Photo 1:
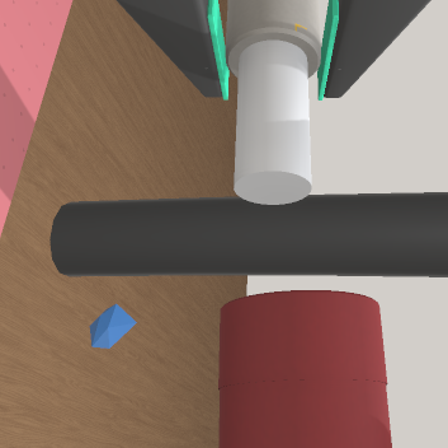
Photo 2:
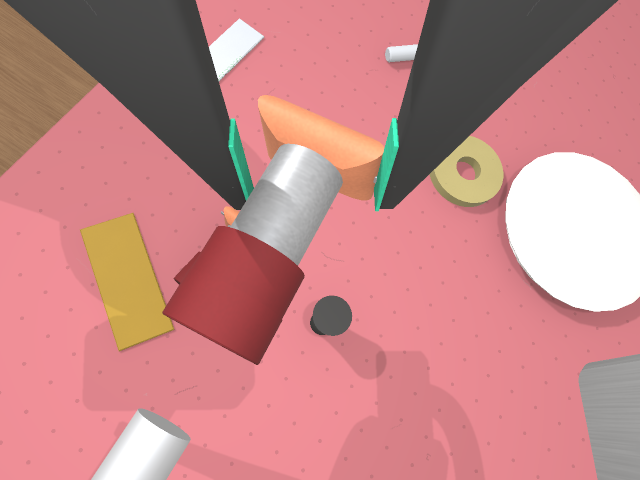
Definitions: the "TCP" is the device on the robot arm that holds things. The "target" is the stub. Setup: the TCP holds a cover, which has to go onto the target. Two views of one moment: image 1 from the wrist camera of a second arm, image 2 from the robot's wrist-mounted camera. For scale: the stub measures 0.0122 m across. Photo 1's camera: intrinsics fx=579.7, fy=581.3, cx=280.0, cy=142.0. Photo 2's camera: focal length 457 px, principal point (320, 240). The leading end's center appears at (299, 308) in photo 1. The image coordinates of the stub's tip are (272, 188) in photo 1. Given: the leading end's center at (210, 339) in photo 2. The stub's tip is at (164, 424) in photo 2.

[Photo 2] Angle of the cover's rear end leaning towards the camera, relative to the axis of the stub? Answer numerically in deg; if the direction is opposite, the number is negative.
+1

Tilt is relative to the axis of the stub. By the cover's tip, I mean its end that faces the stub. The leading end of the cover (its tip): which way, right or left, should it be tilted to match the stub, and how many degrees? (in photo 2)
Left, 3°

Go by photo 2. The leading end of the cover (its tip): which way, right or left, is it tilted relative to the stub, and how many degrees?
Right, 3°

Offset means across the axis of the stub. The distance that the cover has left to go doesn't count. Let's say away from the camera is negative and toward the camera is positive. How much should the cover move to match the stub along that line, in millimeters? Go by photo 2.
-3.6 mm

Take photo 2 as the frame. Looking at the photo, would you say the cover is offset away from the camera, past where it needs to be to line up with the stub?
No

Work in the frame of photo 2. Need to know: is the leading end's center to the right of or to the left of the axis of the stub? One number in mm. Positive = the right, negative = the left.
-1.5

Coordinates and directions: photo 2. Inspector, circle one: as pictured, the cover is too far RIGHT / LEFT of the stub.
Left

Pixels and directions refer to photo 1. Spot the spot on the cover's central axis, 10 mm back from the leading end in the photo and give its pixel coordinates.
(302, 384)

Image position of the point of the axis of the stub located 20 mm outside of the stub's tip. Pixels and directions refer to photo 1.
(272, 318)

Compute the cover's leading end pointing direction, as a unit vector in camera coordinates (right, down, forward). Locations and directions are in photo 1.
[-0.02, -0.89, 0.46]

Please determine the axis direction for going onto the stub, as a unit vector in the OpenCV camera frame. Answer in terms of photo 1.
[0.00, -0.87, 0.50]

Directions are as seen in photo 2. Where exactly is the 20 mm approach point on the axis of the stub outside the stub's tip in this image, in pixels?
(220, 337)

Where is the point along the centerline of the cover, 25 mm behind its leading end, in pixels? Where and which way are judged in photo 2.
(269, 238)

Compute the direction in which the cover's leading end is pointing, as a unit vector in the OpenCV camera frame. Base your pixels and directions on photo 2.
[-0.45, 0.84, -0.30]

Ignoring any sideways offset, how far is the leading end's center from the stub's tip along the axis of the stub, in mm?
18.4 mm

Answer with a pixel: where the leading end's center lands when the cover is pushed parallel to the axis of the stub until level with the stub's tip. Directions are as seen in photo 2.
(156, 423)

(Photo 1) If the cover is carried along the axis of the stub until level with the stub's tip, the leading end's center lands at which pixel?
(297, 190)
